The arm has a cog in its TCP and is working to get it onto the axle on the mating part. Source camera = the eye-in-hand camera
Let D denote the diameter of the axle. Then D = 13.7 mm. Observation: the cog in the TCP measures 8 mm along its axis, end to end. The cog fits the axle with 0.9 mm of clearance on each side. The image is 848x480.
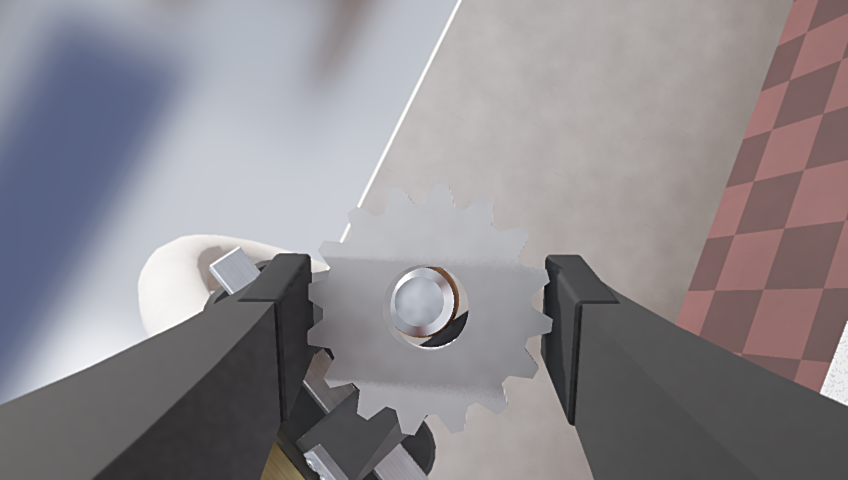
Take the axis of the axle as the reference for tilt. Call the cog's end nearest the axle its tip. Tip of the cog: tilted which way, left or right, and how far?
6° to the right
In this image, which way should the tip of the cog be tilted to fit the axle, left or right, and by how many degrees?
Left, 6 degrees
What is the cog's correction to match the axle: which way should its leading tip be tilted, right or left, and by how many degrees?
Left, 6 degrees
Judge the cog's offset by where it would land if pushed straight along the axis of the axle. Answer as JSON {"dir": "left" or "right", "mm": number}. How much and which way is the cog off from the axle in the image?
{"dir": "right", "mm": 2}
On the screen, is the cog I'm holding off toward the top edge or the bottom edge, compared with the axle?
bottom
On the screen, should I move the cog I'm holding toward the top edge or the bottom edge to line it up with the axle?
top
